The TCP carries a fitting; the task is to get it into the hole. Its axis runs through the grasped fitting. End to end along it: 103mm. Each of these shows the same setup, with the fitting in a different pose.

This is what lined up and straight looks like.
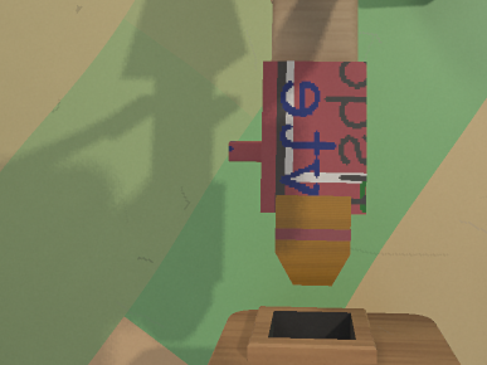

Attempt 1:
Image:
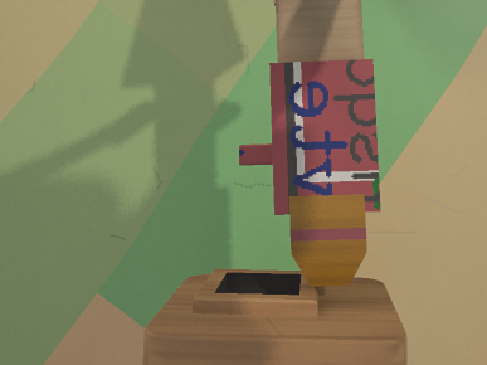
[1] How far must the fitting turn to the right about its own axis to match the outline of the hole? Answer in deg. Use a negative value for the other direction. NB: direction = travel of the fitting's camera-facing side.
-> 0
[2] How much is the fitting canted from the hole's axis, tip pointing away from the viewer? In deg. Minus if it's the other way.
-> 0
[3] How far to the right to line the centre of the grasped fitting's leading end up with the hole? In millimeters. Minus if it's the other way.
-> -12.3
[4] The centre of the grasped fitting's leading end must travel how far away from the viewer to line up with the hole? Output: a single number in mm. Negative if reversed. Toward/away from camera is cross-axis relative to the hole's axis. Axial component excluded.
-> 3.0
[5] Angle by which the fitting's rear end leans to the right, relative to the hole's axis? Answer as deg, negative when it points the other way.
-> -3
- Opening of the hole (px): (260, 282)
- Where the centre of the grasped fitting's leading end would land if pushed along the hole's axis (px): (329, 288)
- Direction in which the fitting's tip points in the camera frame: [0.04, 0.99, -0.11]

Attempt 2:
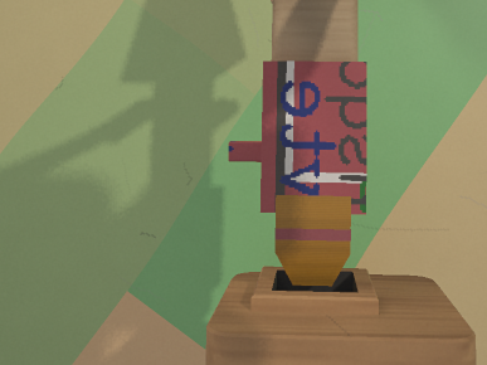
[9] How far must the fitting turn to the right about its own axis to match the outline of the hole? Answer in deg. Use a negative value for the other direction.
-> 0
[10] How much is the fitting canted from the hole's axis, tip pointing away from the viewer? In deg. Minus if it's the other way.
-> 0
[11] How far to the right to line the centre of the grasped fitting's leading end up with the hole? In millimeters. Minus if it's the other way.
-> 0.4
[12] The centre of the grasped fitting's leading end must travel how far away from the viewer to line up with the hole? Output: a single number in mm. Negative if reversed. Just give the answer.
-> 0.7
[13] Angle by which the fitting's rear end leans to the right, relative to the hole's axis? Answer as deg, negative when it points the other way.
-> 0
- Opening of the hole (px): (314, 280)
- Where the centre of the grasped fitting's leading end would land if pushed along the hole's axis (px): (312, 281)
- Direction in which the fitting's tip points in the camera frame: [-0.01, 0.99, -0.11]

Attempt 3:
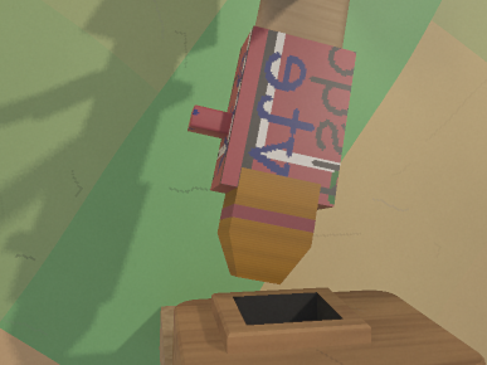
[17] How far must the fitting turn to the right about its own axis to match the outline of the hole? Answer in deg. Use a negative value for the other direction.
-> 0
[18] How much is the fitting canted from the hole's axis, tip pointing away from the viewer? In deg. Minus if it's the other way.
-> -13
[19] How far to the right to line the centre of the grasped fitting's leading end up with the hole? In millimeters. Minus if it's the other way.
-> 4.8
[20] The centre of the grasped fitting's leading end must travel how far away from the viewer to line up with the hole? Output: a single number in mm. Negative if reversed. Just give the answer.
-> 0.7
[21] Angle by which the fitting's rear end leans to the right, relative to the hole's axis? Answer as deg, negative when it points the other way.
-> 9
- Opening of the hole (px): (285, 307)
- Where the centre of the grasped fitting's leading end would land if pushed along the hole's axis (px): (254, 308)
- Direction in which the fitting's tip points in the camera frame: [-0.17, 0.93, -0.33]

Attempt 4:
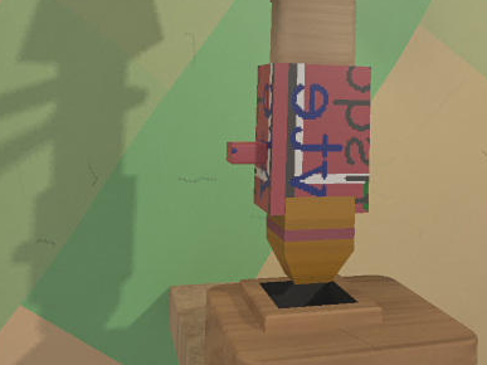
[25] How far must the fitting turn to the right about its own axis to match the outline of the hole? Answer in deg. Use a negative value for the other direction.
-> 0
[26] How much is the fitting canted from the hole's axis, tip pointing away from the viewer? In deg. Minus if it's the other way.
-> 0
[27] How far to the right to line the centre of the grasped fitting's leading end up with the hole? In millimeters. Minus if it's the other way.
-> -0.1
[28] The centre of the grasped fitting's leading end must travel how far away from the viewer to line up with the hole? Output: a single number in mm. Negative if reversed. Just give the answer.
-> 0.3
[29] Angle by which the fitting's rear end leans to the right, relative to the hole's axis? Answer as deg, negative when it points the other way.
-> 0
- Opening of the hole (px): (306, 292)
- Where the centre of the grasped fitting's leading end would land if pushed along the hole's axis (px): (307, 292)
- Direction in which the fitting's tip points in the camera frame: [-0.03, 1.00, -0.06]

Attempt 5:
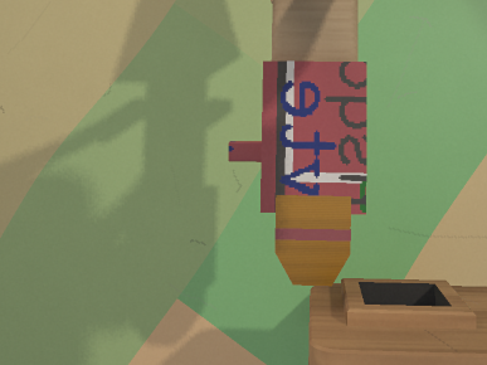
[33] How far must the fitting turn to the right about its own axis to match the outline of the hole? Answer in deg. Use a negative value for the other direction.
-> 0
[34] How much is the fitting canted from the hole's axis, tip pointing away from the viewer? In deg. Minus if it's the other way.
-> 0
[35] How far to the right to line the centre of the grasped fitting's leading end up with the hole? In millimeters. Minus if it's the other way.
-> 15.8
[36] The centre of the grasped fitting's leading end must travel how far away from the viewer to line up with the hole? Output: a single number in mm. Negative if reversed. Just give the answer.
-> 2.1
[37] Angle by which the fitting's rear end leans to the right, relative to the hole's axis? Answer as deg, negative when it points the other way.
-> 0
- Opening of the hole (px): (402, 293)
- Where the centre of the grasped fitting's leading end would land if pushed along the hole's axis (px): (312, 292)
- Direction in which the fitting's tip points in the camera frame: [-0.01, 0.99, -0.11]

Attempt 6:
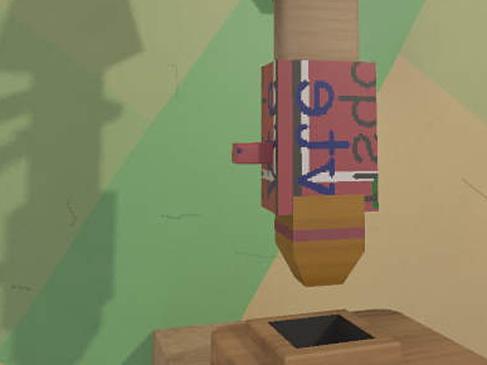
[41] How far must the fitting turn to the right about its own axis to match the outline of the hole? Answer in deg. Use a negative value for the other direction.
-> 5
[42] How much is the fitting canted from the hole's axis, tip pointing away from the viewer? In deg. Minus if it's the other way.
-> 0
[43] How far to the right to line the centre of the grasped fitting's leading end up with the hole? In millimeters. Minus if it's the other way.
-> 0.2
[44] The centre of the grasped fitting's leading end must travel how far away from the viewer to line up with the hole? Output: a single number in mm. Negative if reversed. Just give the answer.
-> 0.2
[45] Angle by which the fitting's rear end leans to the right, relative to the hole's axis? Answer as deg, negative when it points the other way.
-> -1
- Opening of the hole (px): (319, 329)
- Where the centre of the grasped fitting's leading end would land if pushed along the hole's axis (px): (318, 330)
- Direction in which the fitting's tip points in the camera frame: [0.00, 0.99, -0.11]

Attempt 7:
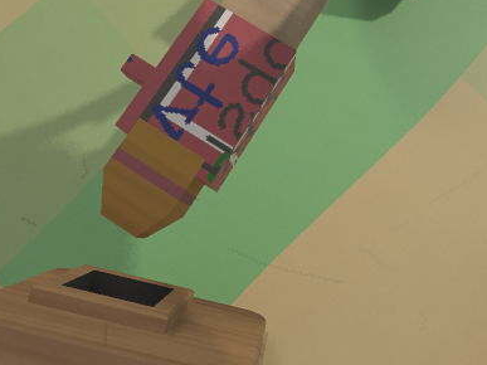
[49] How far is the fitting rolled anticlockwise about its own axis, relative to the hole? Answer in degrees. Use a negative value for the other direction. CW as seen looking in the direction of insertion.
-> 0
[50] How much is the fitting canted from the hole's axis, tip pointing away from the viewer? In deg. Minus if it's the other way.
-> -3
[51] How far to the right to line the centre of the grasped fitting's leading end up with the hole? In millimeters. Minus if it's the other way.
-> 2.1
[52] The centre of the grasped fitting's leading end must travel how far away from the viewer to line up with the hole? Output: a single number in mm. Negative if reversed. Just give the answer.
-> 1.7
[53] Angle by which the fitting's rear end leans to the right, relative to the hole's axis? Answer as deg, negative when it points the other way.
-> 20
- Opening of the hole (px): (121, 287)
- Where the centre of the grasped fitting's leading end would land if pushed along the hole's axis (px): (107, 287)
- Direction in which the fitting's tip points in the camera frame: [-0.52, 0.81, -0.27]
